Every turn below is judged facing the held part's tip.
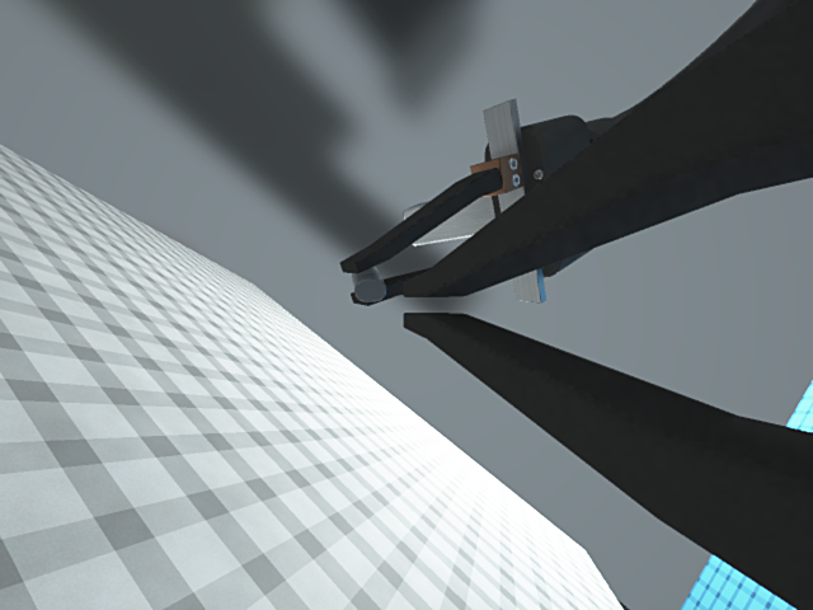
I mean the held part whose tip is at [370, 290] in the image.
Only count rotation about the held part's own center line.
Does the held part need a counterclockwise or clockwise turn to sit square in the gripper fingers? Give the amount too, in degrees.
Counterclockwise, 15.1 deg
